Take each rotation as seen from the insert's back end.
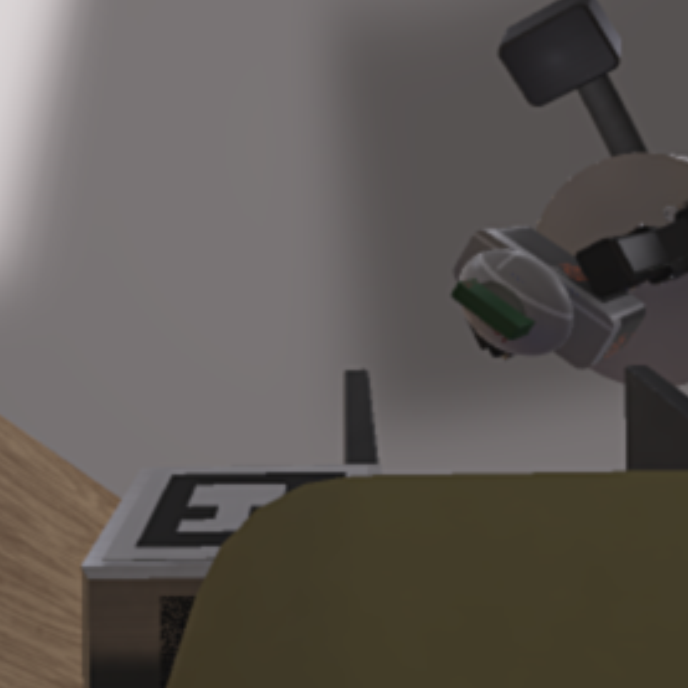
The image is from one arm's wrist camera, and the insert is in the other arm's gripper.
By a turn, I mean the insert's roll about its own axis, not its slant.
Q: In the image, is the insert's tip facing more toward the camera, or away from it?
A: toward
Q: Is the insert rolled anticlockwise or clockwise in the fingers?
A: clockwise
